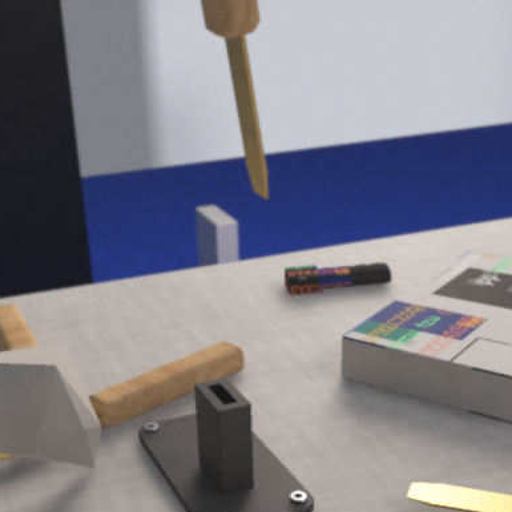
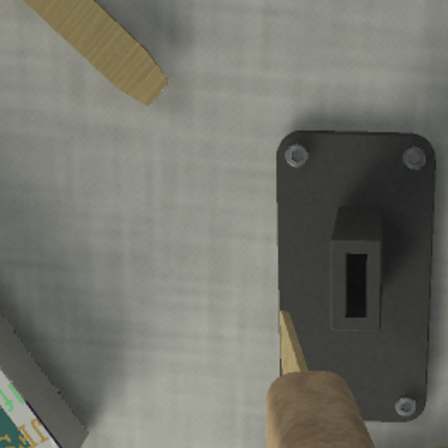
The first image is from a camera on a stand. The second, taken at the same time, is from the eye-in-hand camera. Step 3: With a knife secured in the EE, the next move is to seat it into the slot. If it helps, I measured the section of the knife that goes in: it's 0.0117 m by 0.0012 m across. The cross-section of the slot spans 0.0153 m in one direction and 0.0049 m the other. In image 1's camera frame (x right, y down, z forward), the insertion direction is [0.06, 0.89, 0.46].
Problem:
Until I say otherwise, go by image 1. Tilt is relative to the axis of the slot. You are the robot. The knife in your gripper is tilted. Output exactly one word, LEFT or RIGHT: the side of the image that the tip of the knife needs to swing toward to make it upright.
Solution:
LEFT
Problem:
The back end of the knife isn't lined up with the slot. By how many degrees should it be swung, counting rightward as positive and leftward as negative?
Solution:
+8°
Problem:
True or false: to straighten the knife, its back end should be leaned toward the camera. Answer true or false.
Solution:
false
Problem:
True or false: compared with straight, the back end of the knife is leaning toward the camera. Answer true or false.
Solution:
true
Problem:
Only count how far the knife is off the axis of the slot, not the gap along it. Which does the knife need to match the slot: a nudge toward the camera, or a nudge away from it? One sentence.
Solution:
It needs a nudge away from the camera.
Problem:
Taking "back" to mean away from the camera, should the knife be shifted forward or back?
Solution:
back
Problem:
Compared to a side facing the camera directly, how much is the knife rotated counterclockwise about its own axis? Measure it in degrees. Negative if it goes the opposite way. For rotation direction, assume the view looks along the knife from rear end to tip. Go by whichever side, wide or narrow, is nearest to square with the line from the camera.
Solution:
22
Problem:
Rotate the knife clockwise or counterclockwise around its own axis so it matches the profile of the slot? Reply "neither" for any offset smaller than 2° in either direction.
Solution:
neither
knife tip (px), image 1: x=261, y=195
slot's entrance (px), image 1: x=222, y=393
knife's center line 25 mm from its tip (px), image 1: x=246, y=108
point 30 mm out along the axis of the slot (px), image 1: x=217, y=308
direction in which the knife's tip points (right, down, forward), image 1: [0.20, 0.81, 0.55]
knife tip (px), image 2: x=282, y=333
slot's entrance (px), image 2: x=356, y=285
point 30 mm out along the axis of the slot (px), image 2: x=350, y=327
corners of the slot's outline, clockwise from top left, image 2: x=345, y=253, x=366, y=254, x=366, y=317, x=345, y=317
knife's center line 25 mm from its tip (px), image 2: x=294, y=376
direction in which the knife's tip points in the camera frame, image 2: [-0.17, -0.37, 0.91]
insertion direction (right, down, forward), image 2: [0.01, -0.43, 0.90]
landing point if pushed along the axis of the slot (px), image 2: x=310, y=237
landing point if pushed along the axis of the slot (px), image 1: x=265, y=401
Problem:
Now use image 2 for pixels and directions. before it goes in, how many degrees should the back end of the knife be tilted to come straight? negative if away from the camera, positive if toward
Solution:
-5°
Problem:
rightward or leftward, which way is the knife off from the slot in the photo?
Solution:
leftward
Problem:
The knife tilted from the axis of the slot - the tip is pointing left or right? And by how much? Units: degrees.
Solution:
9° left
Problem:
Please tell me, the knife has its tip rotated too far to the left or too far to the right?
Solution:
Too far to the left.
